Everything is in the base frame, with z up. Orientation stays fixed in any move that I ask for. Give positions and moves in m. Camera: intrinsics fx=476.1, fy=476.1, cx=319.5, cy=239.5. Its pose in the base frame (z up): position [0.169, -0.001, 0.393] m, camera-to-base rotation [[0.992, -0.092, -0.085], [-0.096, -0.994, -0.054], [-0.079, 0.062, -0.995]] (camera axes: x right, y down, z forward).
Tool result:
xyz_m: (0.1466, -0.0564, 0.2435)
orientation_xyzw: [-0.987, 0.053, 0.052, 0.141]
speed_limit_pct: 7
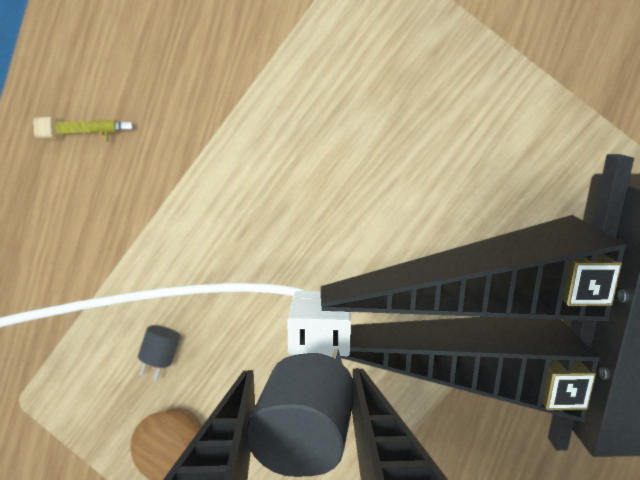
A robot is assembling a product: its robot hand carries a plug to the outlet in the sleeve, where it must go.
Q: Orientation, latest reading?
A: [-0.987, 0.053, 0.052, 0.141]
